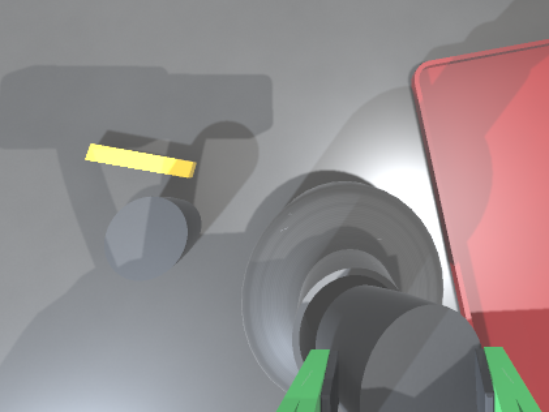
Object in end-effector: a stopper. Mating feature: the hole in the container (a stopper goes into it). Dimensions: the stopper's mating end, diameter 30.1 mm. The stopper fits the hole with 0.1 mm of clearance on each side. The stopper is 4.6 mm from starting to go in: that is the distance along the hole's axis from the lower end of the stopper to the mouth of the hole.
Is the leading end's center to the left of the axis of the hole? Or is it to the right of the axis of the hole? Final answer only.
right
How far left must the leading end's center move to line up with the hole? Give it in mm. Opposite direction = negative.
2.0
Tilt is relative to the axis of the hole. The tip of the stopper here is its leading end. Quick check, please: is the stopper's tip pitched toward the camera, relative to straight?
Yes
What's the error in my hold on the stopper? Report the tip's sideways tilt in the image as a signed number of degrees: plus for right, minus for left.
-19°
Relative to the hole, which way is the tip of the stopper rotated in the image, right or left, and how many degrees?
Left, 19 degrees
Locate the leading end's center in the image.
(360, 337)
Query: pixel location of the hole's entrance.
(352, 333)
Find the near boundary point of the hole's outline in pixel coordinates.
(342, 276)
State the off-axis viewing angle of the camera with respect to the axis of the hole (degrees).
16°
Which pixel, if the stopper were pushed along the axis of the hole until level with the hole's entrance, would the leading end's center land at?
(359, 332)
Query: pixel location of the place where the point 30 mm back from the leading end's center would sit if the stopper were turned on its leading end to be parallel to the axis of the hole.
(369, 379)
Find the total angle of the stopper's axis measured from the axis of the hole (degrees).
20°
